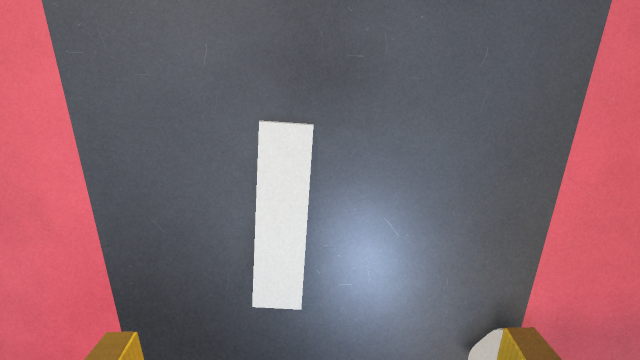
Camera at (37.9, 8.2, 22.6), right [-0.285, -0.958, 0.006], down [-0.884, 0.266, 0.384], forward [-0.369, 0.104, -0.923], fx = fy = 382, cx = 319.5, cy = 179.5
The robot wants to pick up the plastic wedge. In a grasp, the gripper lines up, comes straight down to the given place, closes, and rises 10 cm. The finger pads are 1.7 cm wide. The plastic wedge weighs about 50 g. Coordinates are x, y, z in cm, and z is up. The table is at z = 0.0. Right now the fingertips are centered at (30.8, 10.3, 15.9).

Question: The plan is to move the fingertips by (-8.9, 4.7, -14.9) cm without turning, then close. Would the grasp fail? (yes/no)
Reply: no
